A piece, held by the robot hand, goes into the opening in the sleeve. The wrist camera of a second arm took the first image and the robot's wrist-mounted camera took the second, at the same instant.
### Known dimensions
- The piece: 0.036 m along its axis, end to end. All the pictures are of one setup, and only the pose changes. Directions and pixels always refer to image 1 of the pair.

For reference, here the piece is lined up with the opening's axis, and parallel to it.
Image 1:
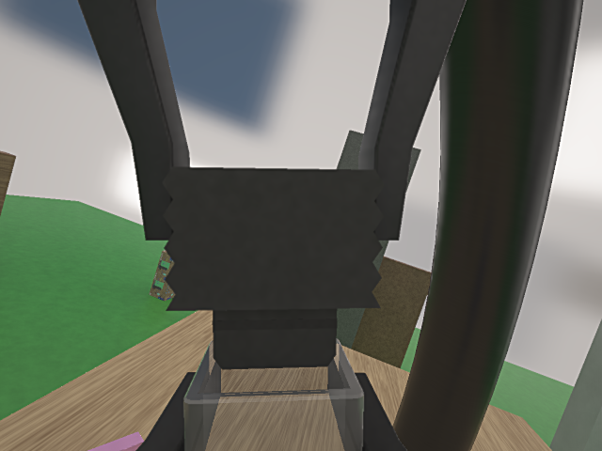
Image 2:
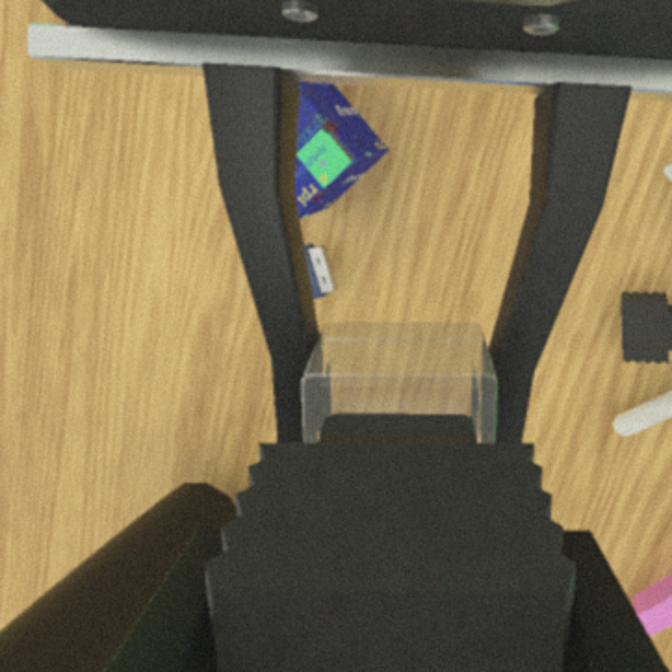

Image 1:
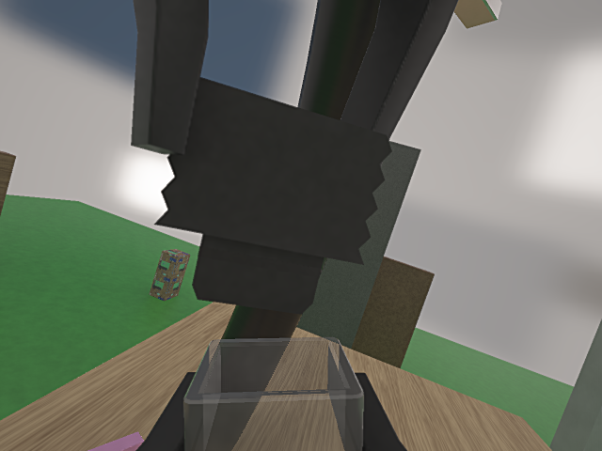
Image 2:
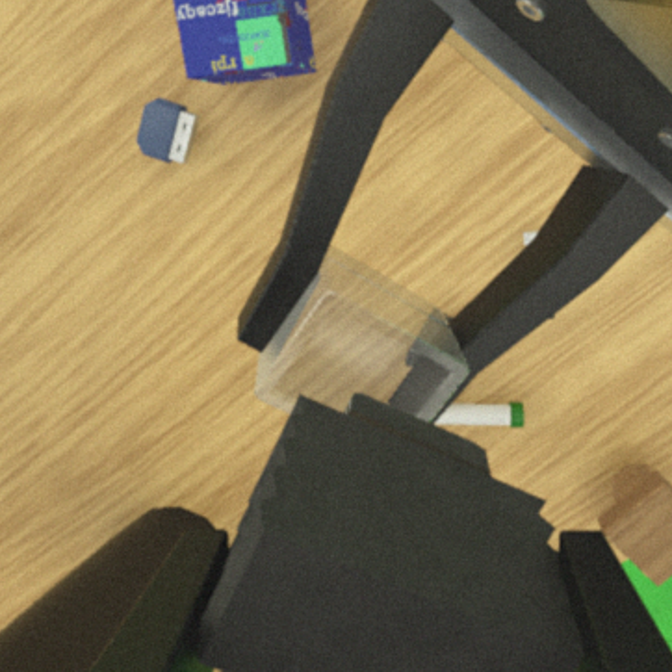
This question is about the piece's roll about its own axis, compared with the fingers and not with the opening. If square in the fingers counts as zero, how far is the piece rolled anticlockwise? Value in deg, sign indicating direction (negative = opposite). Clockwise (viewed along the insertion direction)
-26

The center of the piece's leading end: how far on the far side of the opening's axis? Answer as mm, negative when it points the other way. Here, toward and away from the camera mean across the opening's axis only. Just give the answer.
+1.0

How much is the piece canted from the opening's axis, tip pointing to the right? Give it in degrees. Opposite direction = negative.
-12

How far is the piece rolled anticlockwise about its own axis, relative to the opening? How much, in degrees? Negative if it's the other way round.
+9
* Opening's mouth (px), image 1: (275, 362)
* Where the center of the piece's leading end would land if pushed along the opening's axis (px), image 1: (249, 361)

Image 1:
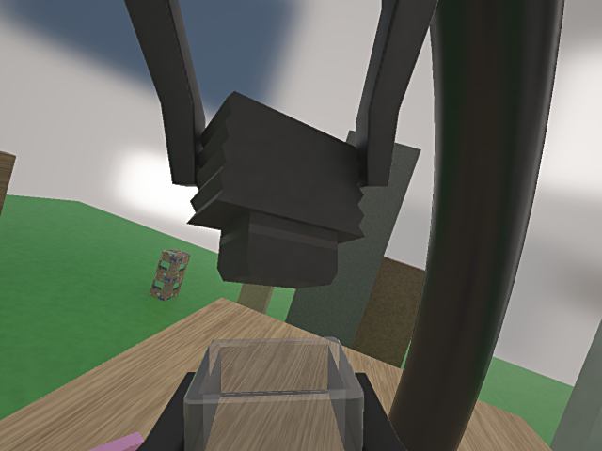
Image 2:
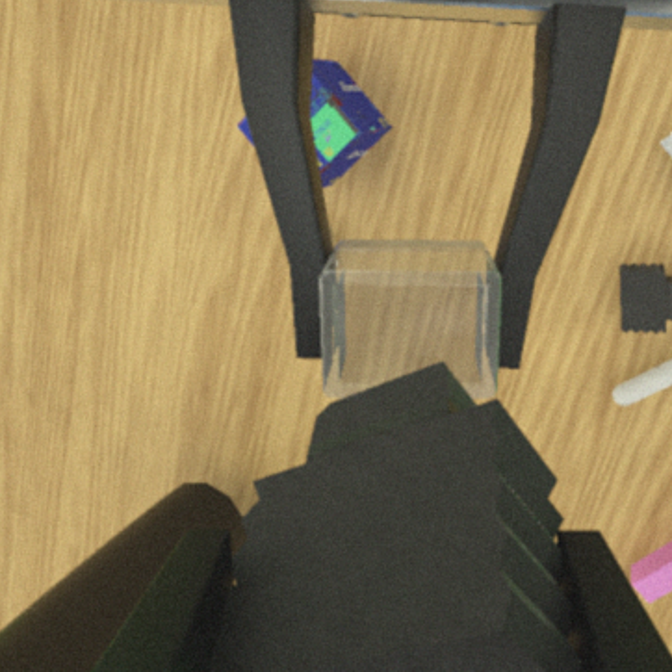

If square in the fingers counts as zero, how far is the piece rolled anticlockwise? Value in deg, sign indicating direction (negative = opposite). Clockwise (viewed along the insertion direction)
+31

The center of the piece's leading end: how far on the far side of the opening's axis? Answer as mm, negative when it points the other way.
+5.1

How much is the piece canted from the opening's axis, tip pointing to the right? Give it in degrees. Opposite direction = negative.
-3

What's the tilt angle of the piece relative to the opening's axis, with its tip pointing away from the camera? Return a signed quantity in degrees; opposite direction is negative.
-22

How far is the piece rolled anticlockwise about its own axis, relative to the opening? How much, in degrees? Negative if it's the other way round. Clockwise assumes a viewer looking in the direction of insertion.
+30
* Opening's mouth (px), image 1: (275, 362)
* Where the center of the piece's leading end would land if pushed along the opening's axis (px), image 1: (276, 350)
